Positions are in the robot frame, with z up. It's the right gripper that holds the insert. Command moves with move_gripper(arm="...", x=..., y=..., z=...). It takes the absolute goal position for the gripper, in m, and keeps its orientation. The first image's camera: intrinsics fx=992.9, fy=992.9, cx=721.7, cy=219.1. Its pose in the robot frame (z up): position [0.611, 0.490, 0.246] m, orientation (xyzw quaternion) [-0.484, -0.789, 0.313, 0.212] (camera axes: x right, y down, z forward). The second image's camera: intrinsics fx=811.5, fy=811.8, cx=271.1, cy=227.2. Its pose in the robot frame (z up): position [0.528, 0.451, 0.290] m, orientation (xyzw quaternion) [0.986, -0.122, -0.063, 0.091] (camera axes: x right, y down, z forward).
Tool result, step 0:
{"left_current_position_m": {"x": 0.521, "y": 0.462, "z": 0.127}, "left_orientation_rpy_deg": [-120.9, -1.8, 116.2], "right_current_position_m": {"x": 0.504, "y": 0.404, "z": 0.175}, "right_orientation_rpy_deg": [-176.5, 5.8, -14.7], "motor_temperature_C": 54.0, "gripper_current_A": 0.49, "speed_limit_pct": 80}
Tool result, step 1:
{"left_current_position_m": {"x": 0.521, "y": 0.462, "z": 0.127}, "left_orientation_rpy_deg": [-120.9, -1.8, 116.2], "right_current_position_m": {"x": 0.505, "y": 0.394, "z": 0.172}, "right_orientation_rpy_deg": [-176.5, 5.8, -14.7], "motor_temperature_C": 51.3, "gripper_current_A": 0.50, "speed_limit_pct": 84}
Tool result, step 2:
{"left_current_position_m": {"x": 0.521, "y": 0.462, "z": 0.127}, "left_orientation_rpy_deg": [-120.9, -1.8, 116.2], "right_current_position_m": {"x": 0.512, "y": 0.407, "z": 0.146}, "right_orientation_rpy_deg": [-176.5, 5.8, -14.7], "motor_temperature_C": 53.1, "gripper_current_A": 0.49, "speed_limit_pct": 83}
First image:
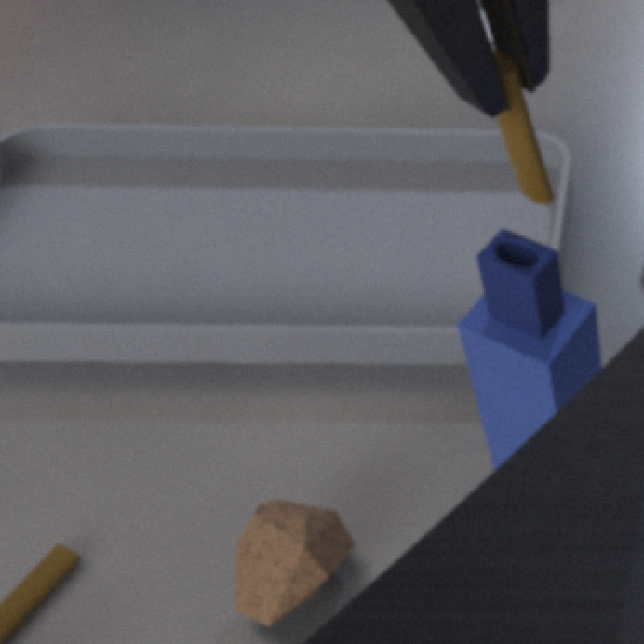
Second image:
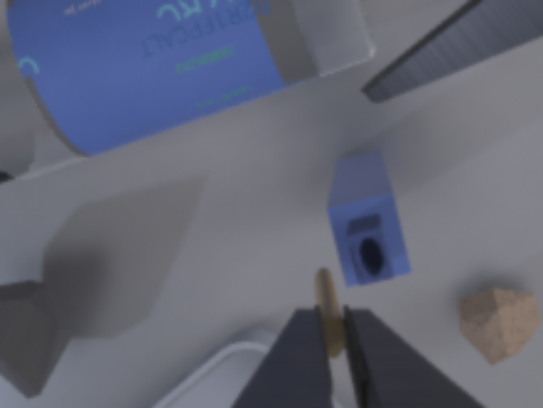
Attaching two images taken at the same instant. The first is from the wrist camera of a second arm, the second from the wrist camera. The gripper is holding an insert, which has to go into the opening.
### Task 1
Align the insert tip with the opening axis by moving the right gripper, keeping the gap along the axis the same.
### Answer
move_gripper(arm="right", x=0.523, y=0.410, z=0.146)
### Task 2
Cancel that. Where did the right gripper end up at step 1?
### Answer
{"x": 0.505, "y": 0.394, "z": 0.172}
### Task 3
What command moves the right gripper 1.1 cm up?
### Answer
move_gripper(arm="right", x=0.512, y=0.407, z=0.157)
